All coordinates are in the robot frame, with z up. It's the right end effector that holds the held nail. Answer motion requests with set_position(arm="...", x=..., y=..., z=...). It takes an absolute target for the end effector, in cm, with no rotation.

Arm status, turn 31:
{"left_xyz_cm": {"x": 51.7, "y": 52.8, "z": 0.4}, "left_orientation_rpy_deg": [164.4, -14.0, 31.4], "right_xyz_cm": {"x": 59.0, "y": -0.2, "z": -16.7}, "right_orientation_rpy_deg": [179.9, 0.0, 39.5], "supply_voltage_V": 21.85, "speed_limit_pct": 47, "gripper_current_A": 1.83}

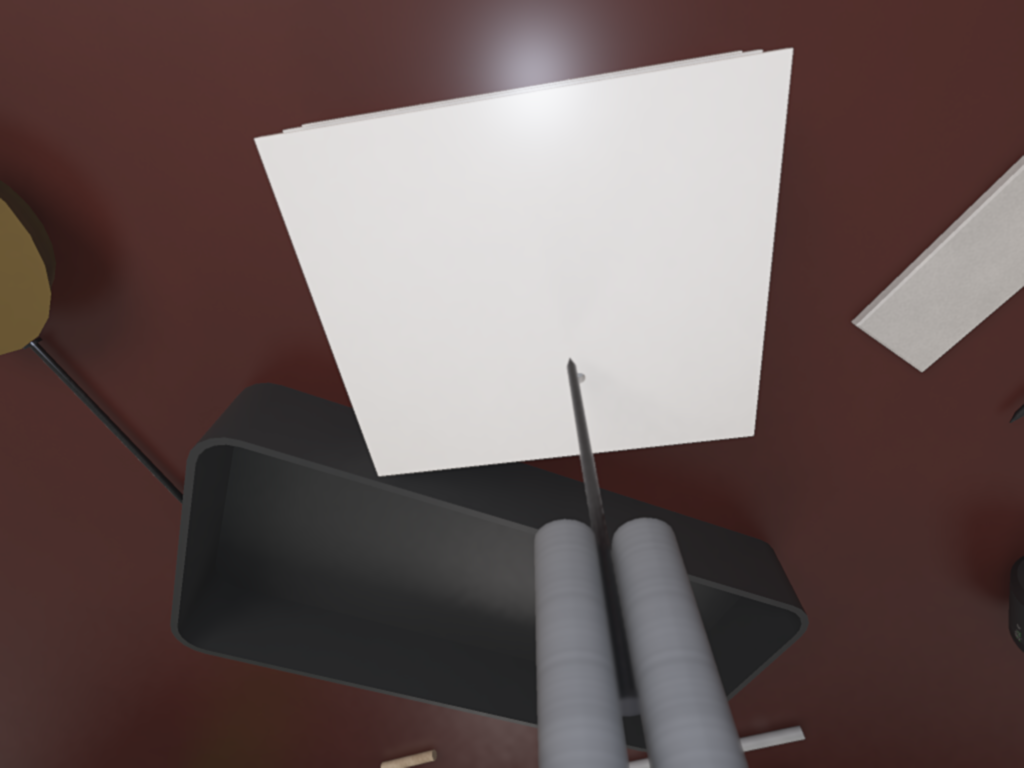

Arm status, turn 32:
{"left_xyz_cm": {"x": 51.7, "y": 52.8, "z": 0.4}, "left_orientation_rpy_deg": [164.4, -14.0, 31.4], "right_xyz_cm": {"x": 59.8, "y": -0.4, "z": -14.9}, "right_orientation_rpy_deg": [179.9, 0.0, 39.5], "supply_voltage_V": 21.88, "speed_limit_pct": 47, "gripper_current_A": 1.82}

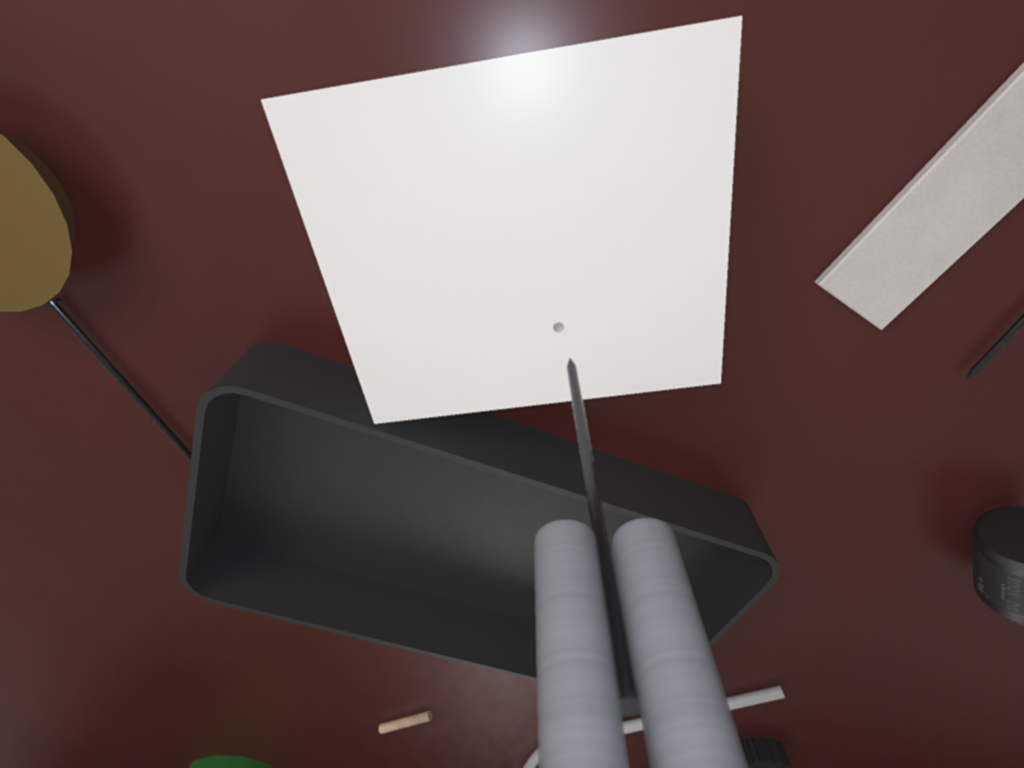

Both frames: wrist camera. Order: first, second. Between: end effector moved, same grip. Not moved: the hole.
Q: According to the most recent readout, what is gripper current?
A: 1.82 A
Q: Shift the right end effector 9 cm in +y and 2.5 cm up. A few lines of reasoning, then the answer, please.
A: Now at {"x": 59.8, "y": -0.4, "z": -14.9}
Move by {"x": 0.0, "y": 9.0, "z": 2.5}
x: 59.8 + 0.0 = 59.8
y: -0.4 + 9.0 = 8.6
z: -14.9 + 2.5 = -12.4
So: set_position(arm="right", x=59.8, y=8.6, z=-12.4)
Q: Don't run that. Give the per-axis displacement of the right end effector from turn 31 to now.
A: {"x": 0.8, "y": -0.2, "z": 1.8}
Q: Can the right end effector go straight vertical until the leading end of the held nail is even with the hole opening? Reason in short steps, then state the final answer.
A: Now at {"x": 59.8, "y": -0.4, "z": -14.9}
Move by {"x": 0.0, "y": 0.0, "z": -2.2}
x: 59.8 + 0.0 = 59.8
y: -0.4 + 0.0 = -0.4
z: -14.9 - 2.2 = -17.1
So: set_position(arm="right", x=59.8, y=-0.4, z=-17.1)
